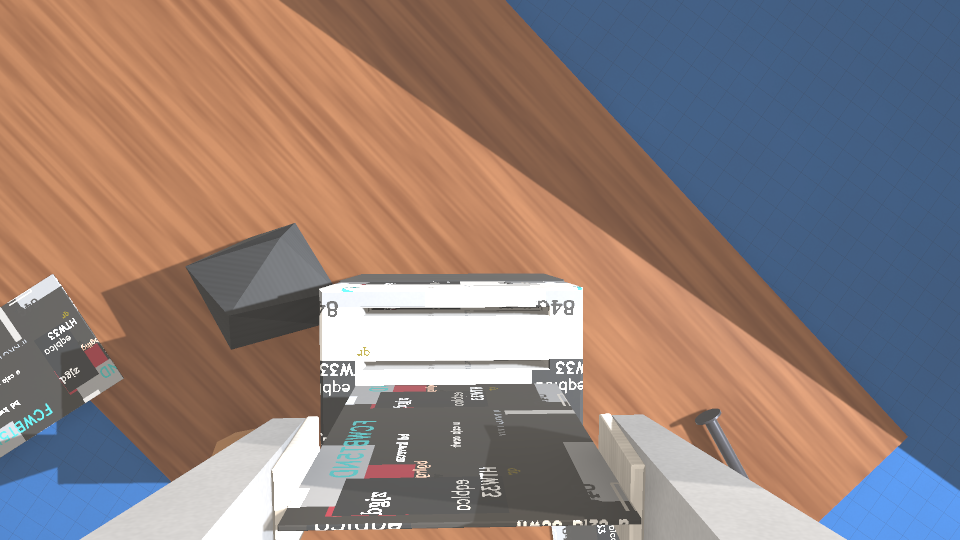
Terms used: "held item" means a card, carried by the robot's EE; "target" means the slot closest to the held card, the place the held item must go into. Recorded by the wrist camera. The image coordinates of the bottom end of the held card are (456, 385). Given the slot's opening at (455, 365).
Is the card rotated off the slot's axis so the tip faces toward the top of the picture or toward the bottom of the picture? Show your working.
Tip at (456, 385)
50 mm back along its center line: (458, 446)
If it were straight, that would be at (457, 435)
The difference has a component of 10.8 px toward the bottom of the picture
At about 4.98 px/mm, that's 10.8 / 4.98 = 2.2 mm
Its back end leans asin(2.2 / 50) = 3° that way, so its tip points toward the top of the picture
So: up
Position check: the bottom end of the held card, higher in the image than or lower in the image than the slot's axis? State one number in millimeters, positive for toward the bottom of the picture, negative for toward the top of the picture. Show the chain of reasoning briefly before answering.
Tip at (456, 385), slot at (455, 365)
Gap along the axis ≈ 20.8 mm
Pushed straight in, it lands at (456, 372)
Its miss has a component of 7.1 px toward the bottom of the picture
Scale that way ≈ 3.33 px/mm
Offset = 7.1 / 3.33 = 2.1 mm
So: 2.1
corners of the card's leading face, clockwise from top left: (361, 385), (551, 383), (551, 386), (361, 388)
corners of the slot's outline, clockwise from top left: (362, 361), (548, 359), (548, 368), (362, 370)
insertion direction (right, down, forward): [-0.04, -0.03, 1.00]
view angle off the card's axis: 14 degrees
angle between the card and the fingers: 2 degrees
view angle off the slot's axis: 10 degrees
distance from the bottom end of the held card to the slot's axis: 2.2 mm
